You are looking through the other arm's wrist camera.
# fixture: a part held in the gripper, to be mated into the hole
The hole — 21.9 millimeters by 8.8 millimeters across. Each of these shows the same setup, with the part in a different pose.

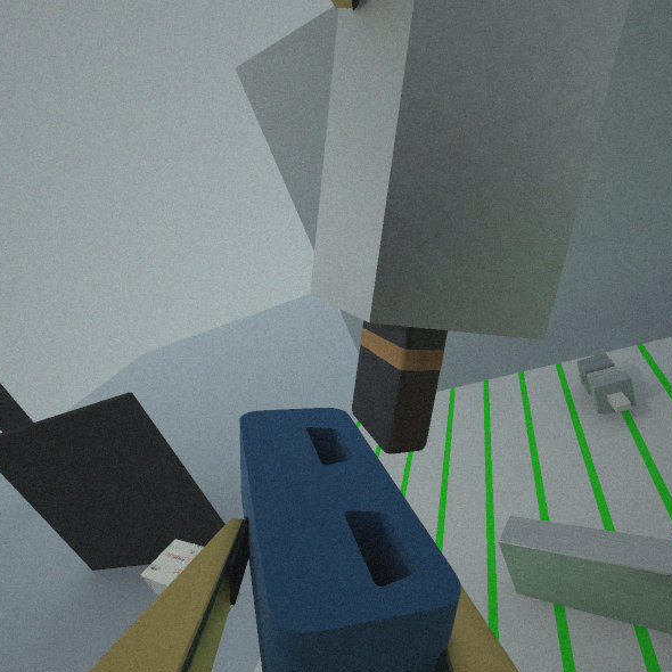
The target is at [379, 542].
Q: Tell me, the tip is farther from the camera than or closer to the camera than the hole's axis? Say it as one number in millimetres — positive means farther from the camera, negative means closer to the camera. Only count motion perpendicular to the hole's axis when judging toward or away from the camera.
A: 2.4

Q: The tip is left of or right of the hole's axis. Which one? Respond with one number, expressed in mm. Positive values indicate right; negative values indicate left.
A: -1.0

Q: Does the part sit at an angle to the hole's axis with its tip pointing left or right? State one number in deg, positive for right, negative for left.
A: -2

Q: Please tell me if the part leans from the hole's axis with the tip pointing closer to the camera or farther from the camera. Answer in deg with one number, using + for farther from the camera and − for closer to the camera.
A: -6

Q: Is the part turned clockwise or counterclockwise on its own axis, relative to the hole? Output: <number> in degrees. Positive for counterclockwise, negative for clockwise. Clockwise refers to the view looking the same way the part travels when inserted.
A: -1

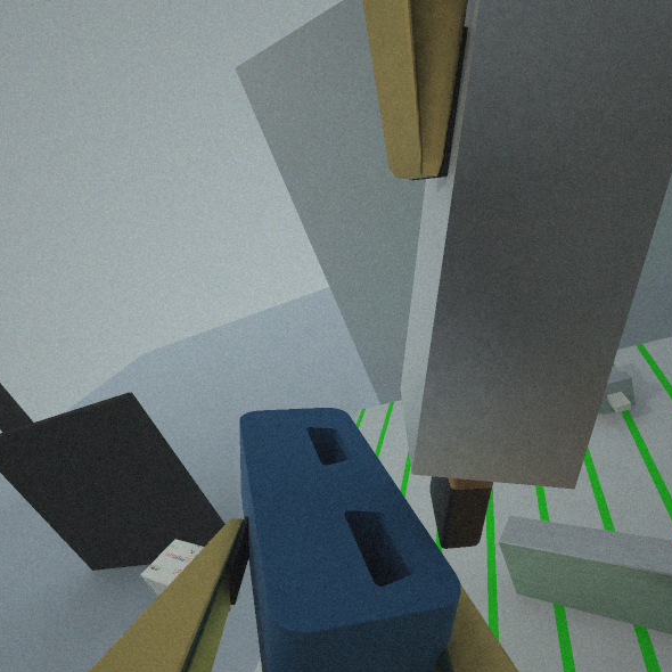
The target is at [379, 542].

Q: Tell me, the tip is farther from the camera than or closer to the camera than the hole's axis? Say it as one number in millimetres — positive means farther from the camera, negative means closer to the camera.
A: 12.4

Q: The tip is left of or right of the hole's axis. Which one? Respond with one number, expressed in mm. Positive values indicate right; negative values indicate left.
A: 13.7

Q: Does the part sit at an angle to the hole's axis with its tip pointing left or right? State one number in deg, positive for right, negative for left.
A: 0

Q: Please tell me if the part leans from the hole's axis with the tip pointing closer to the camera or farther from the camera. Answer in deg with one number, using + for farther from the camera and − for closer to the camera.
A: 0

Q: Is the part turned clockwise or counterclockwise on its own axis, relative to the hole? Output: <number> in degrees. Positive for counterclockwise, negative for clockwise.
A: -19

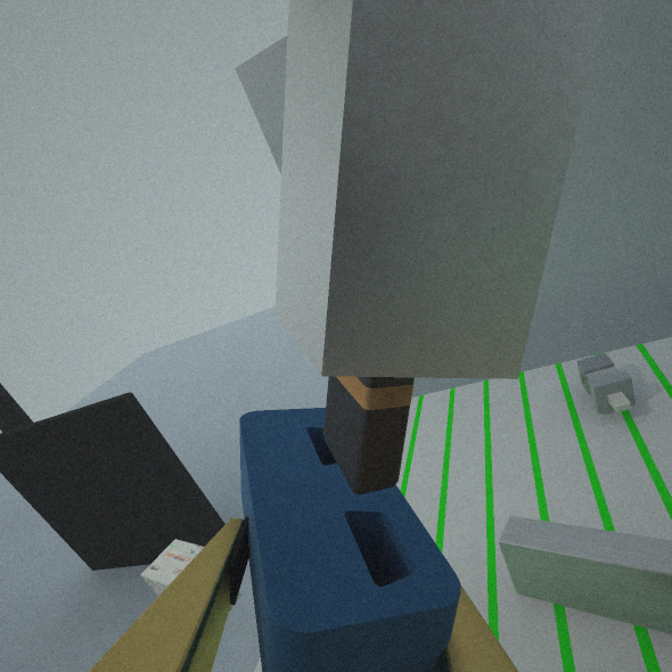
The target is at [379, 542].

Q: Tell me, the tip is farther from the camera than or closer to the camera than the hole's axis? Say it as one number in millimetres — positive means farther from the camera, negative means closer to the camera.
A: -3.9

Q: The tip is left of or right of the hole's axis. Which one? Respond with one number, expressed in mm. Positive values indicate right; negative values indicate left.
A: -5.2

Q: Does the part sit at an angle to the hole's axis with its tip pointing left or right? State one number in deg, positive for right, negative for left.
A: -1

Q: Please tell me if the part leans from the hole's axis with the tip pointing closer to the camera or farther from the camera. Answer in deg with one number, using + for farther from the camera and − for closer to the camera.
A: -3

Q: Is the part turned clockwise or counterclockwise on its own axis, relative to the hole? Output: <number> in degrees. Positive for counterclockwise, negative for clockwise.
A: 0

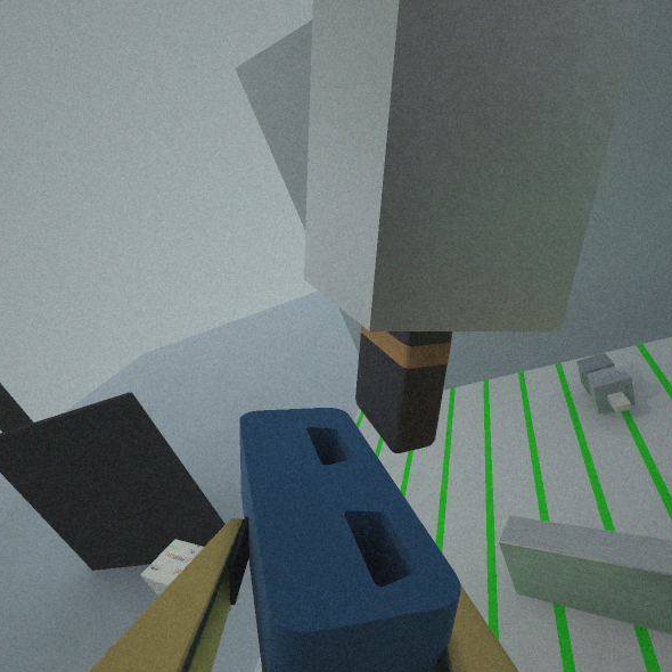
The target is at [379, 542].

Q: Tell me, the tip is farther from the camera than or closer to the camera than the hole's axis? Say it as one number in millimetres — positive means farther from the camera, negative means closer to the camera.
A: 0.0

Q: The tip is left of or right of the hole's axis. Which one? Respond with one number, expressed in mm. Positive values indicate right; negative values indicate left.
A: 0.0

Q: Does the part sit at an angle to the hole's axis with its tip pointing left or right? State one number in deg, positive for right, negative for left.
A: 0

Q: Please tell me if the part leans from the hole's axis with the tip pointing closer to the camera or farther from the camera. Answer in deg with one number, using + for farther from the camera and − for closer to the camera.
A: 0

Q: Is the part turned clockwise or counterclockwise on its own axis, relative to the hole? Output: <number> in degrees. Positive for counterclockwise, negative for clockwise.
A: 0

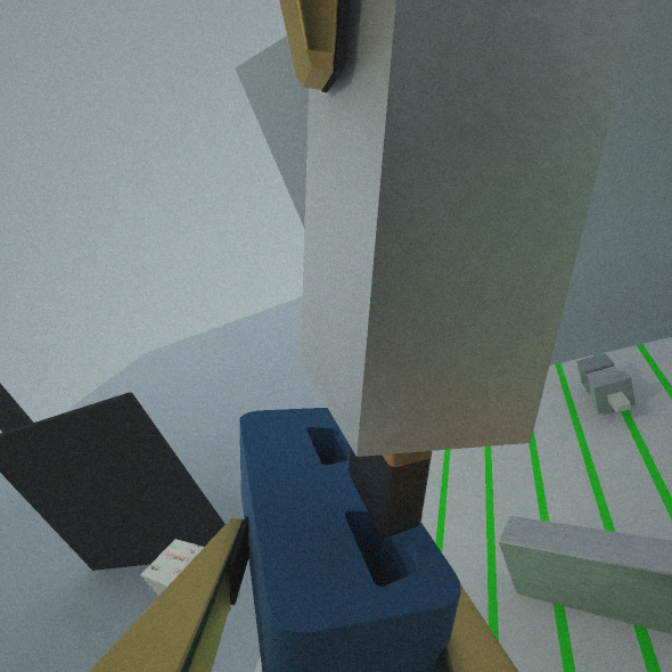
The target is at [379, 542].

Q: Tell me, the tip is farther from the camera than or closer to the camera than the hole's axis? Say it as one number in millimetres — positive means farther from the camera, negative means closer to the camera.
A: 0.2

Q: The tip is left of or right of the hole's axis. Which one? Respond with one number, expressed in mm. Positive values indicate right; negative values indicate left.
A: -0.2

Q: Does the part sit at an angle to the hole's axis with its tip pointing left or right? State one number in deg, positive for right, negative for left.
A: 0

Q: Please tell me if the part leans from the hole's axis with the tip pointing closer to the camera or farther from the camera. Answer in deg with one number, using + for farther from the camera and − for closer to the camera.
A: 0

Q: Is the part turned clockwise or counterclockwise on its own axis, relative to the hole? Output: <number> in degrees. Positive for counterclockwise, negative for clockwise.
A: 0

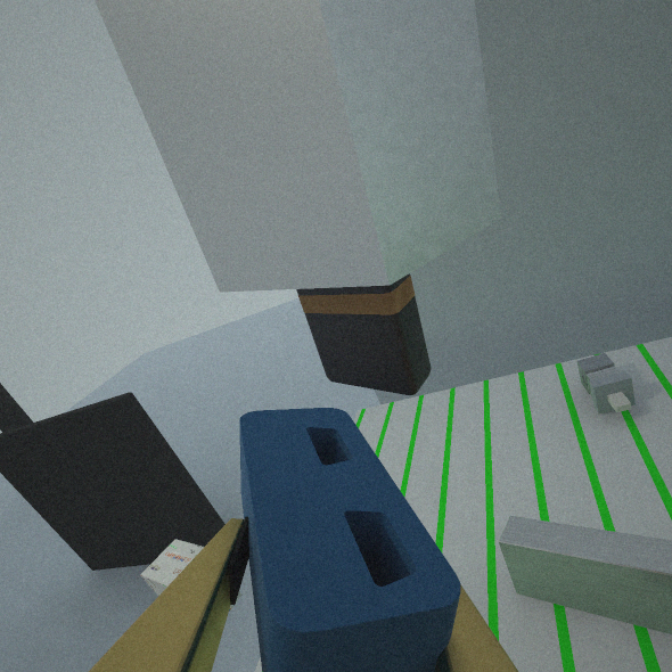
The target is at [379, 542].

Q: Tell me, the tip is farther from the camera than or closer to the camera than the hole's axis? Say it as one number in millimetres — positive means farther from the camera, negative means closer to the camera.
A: 4.5

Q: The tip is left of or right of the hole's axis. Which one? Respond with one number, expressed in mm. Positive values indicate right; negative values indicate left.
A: -3.0

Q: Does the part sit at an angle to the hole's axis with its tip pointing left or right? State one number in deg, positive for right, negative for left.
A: 20

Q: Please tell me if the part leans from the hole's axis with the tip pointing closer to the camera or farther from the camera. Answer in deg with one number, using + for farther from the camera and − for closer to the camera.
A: 8

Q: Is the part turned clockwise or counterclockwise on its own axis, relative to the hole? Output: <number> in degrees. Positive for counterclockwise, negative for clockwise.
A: 29

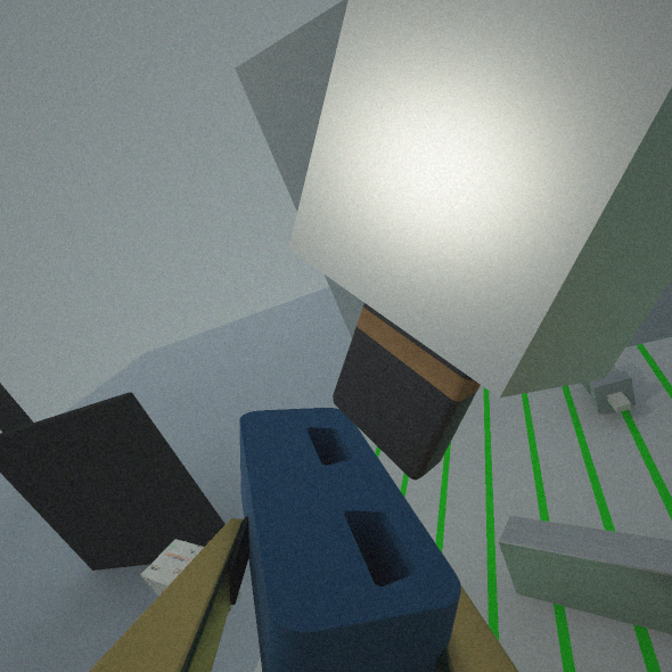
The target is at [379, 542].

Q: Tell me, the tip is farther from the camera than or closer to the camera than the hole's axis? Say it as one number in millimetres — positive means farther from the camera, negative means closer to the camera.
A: -6.9

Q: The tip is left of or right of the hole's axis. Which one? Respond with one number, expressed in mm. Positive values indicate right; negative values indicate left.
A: -1.0

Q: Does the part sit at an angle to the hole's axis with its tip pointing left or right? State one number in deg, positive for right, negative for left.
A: -14

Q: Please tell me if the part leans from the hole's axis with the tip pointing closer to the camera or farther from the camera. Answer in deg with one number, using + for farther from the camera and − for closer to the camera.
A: 6

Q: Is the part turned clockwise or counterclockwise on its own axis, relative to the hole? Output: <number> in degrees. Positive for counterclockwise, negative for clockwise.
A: 24

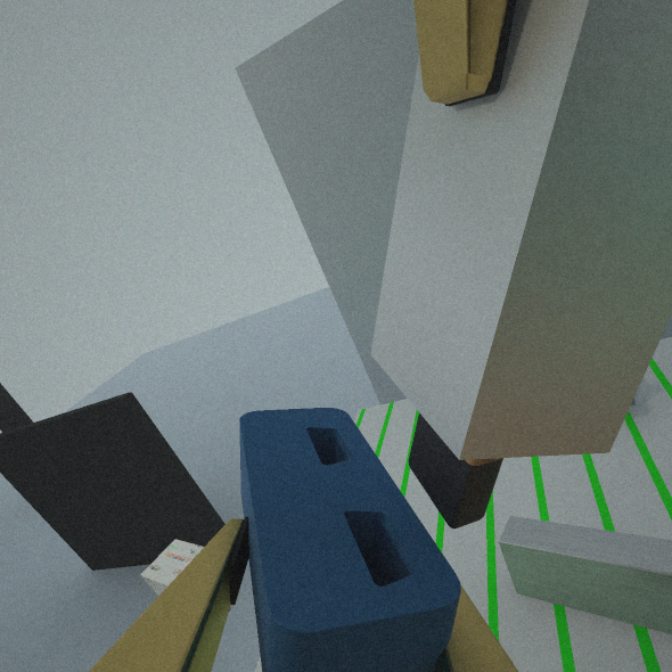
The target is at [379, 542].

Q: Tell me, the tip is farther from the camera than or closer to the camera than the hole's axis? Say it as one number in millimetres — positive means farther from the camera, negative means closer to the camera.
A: 7.4

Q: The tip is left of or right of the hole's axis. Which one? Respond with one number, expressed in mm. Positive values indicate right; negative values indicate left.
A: 11.1

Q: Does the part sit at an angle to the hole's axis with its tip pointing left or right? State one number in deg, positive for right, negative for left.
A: -4

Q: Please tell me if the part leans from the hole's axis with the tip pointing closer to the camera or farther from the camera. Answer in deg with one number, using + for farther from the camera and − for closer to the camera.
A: 3

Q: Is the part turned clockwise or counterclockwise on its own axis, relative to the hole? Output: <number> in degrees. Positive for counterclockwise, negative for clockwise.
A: 0
